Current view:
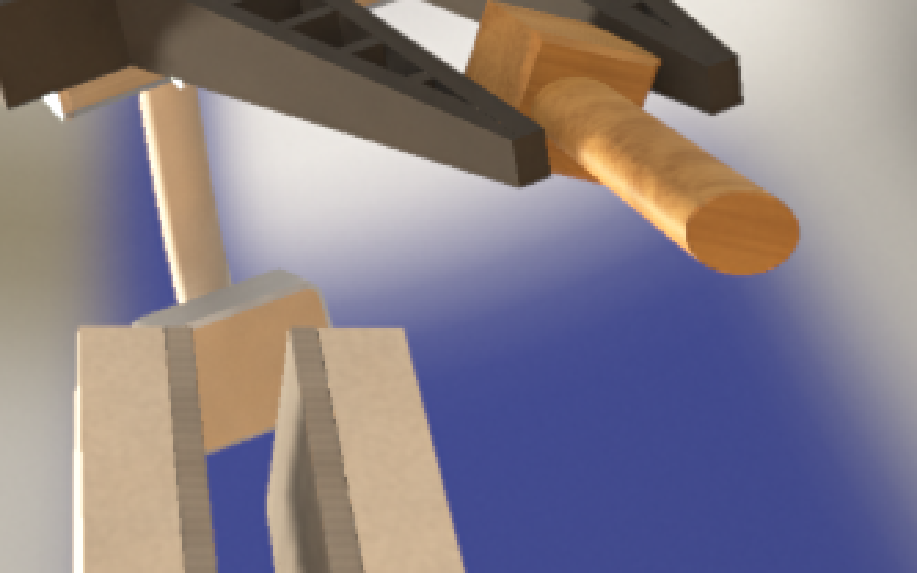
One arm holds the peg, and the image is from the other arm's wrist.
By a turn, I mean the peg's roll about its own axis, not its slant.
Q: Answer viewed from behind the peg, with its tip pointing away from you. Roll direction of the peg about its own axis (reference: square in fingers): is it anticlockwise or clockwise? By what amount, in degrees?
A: 30° anticlockwise
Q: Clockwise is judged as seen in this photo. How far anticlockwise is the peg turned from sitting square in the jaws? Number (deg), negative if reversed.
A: -30
